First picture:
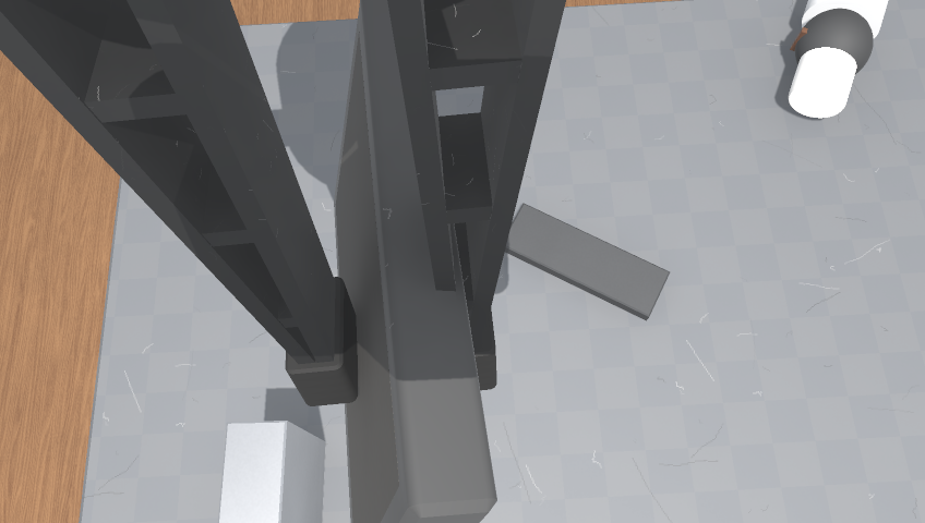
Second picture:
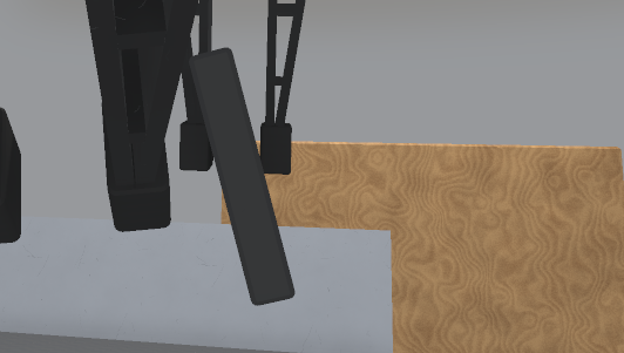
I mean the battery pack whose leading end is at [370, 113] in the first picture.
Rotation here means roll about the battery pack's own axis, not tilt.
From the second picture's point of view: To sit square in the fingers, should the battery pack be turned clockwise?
Yes

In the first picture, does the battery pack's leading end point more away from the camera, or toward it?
Away

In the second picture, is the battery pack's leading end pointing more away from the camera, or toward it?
Toward
